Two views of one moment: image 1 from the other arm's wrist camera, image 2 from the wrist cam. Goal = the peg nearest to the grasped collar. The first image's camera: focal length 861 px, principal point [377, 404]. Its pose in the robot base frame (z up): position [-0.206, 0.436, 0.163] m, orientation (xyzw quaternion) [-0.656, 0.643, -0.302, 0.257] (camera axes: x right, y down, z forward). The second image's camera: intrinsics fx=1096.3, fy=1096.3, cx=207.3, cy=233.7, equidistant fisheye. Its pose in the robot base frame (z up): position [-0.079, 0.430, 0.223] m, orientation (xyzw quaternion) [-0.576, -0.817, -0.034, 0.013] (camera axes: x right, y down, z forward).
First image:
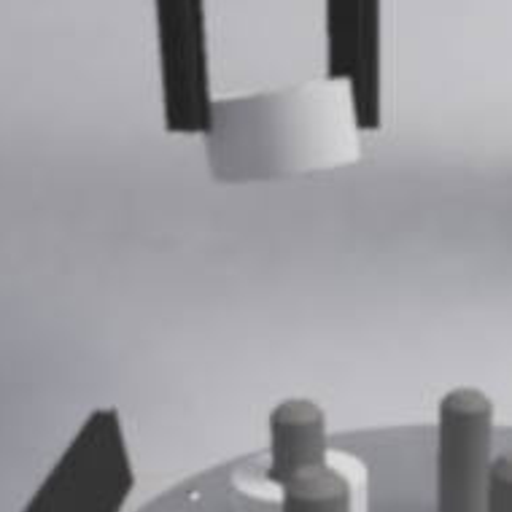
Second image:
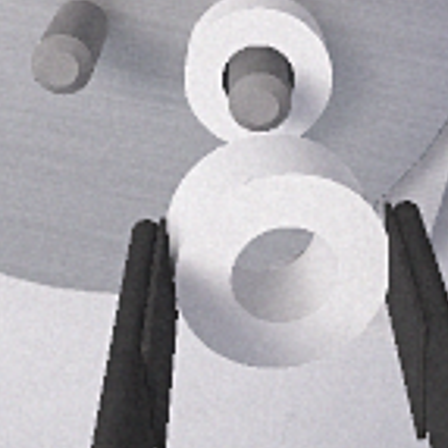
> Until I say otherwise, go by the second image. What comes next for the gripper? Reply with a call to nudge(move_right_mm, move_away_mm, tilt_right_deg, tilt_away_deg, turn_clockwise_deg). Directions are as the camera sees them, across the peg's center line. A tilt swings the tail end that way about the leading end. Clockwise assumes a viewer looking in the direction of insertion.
nudge(0.0, -0.6, -8, 0, 0)
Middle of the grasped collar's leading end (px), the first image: [285, 169]
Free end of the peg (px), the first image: [296, 403]
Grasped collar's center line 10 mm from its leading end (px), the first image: [274, 103]
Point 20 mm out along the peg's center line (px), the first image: [292, 290]
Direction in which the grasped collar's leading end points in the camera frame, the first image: [0.13, 0.92, 0.37]
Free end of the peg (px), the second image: [260, 107]
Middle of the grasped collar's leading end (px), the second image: [266, 227]
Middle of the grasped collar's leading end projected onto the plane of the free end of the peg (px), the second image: [260, 111]
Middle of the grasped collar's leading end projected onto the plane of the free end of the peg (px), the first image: [295, 402]
